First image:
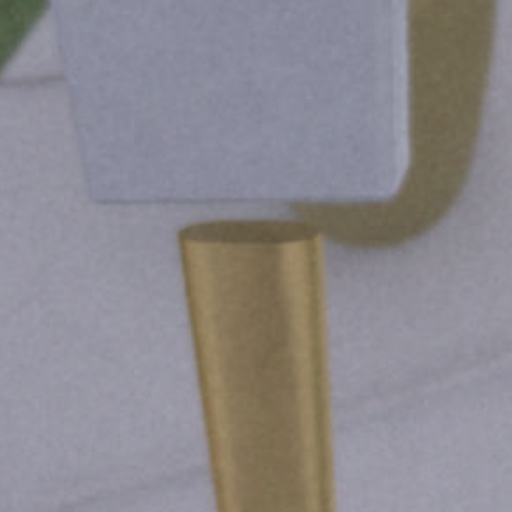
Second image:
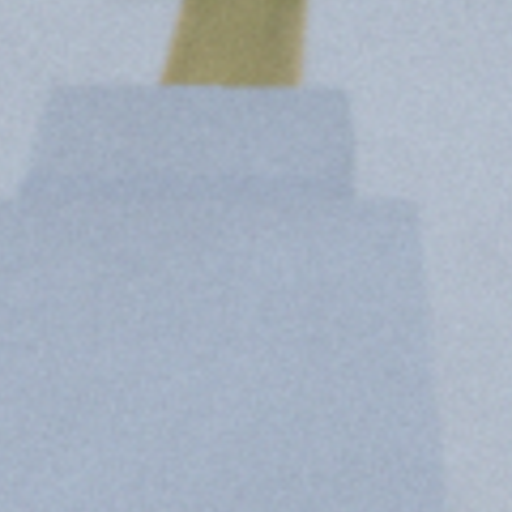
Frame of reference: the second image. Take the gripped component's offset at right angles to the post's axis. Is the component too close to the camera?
No.
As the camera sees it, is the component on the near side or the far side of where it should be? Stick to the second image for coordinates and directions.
the far side
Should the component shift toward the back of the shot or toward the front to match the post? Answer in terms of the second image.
Toward the front
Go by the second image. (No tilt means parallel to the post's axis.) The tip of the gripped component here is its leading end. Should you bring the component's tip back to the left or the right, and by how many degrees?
The right, 2°
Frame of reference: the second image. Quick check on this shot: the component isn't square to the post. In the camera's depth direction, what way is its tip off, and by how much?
Toward the camera, 3°
